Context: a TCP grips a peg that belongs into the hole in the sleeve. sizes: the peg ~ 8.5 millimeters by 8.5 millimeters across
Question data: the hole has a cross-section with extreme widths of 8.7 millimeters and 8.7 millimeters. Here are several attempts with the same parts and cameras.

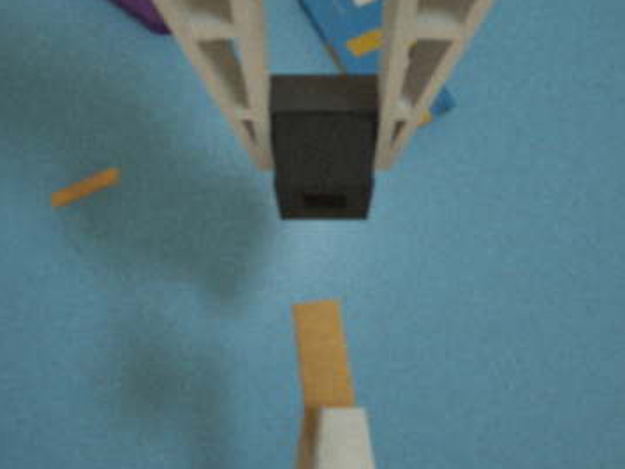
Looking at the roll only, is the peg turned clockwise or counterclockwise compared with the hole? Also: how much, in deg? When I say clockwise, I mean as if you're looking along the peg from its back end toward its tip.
Counterclockwise, 1°

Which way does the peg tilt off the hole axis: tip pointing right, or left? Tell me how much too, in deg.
Left, 7°

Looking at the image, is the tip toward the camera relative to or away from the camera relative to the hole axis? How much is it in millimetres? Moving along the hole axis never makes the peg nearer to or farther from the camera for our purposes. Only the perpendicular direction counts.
Away, 1.2 mm

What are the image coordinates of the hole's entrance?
(323, 204)

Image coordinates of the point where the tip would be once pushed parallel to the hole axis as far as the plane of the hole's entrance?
(316, 206)

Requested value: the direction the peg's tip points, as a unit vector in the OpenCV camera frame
[-0.13, -0.75, 0.65]

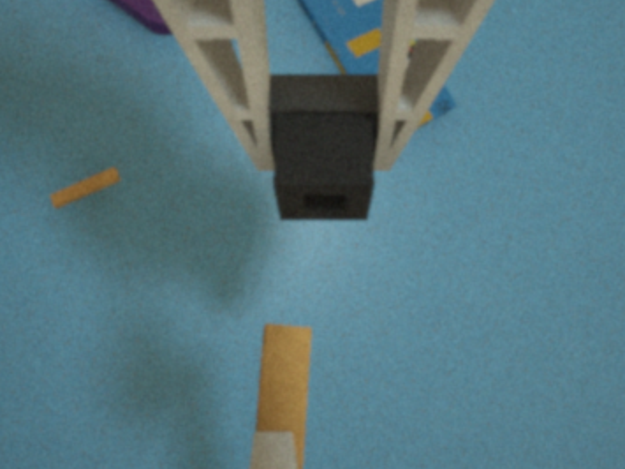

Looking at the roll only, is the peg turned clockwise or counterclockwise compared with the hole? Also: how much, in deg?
Clockwise, 9°

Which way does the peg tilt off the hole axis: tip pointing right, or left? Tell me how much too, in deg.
Right, 3°

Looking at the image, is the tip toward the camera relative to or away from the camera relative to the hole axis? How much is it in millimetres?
Away, 1.3 mm

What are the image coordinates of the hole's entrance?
(323, 204)

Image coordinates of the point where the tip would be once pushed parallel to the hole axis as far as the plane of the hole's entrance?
(289, 206)

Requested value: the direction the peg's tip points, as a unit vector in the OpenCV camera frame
[0.06, -0.92, 0.40]

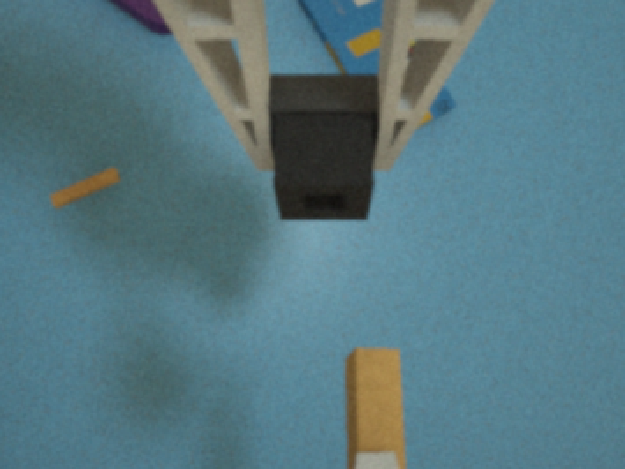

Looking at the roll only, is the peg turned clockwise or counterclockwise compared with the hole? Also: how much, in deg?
Clockwise, 11°

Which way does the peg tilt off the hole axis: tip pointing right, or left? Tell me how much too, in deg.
Left, 1°

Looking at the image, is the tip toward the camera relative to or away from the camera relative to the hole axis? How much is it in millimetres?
Away, 2.1 mm

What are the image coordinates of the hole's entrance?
(323, 204)

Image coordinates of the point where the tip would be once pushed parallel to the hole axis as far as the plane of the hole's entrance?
(367, 207)

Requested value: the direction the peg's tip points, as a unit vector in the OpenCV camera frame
[-0.01, -0.83, 0.56]

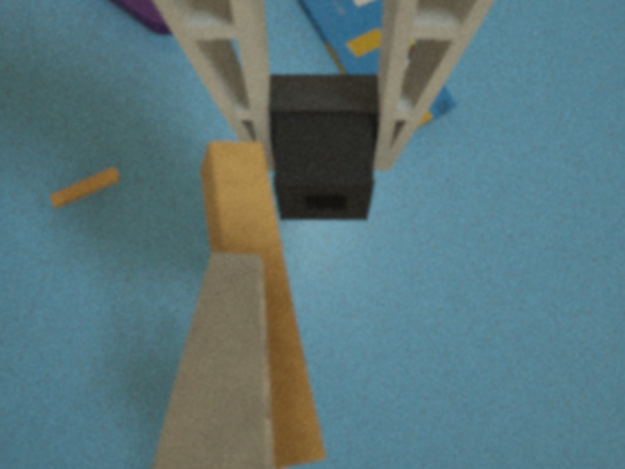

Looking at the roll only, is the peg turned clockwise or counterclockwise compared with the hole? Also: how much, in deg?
Clockwise, 22°

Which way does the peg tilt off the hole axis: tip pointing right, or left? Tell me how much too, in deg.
Left, 12°

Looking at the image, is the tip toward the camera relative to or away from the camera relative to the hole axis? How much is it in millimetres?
Toward, 24.0 mm

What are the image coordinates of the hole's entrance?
(323, 204)

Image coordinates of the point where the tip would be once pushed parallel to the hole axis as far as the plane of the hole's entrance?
(231, 144)

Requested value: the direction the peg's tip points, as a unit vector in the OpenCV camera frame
[-0.21, -0.86, 0.46]
